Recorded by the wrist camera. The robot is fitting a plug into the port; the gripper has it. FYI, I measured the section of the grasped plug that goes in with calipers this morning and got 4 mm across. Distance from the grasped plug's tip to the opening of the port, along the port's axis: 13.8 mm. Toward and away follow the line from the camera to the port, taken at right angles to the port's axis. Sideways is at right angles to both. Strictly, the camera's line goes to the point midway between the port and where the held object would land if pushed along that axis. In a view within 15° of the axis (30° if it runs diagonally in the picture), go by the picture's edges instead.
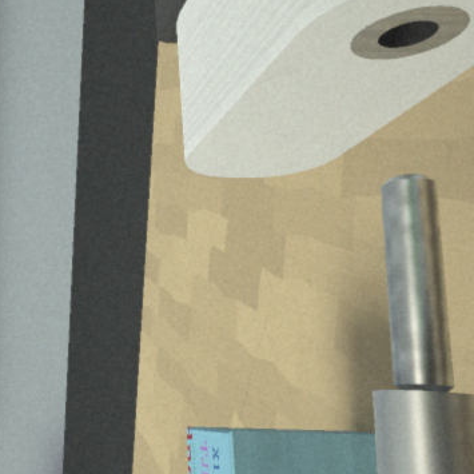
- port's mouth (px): x=407, y=34
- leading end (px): x=407, y=179
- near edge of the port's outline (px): x=406, y=22
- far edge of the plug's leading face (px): x=408, y=183
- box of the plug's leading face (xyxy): [388, 173, 427, 184]
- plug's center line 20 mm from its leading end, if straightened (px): x=441, y=419
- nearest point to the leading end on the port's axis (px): x=429, y=179
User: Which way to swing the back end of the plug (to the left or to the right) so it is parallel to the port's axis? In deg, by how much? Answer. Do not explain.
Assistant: right, 3°
